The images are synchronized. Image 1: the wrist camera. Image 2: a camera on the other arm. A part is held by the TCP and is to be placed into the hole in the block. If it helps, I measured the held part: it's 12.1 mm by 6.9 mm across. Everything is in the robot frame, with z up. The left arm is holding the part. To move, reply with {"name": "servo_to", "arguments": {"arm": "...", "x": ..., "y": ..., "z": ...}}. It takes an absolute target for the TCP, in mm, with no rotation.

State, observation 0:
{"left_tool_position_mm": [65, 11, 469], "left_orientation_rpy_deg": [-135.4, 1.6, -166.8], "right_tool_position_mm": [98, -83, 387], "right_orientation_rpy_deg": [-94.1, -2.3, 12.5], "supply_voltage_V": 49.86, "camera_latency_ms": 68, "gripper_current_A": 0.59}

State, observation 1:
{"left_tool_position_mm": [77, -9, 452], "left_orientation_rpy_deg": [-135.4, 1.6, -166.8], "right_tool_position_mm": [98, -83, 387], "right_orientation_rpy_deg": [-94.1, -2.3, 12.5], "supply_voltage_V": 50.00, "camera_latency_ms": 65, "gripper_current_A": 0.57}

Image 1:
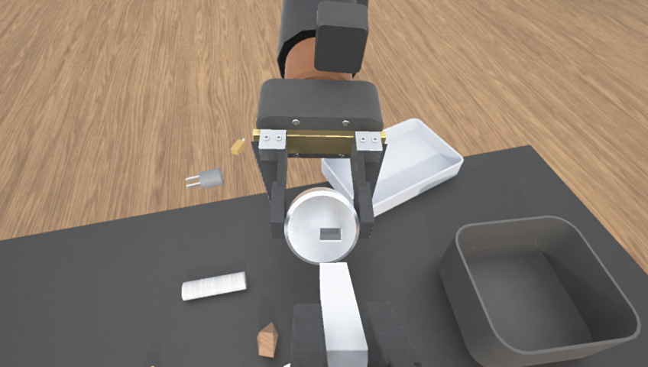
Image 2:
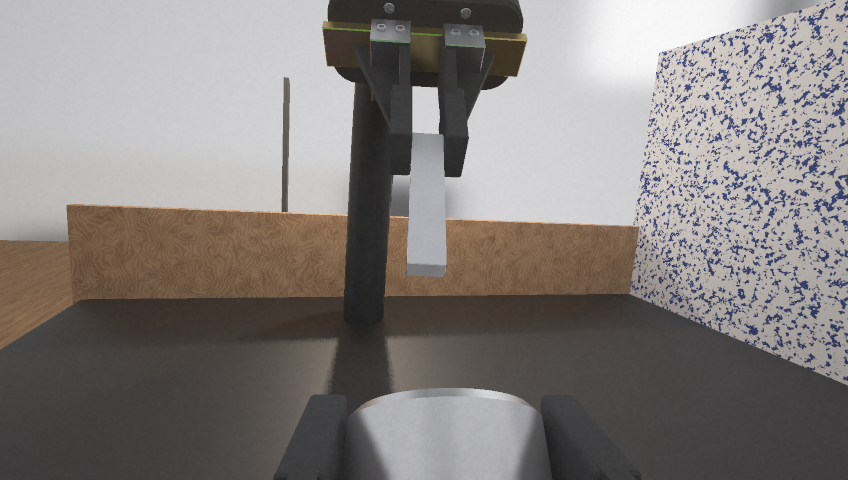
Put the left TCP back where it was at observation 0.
{"name": "servo_to", "arguments": {"arm": "left", "x": 65, "y": 11, "z": 469}}
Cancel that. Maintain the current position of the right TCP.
{"name": "servo_to", "arguments": {"arm": "right", "x": 98, "y": -83, "z": 387}}
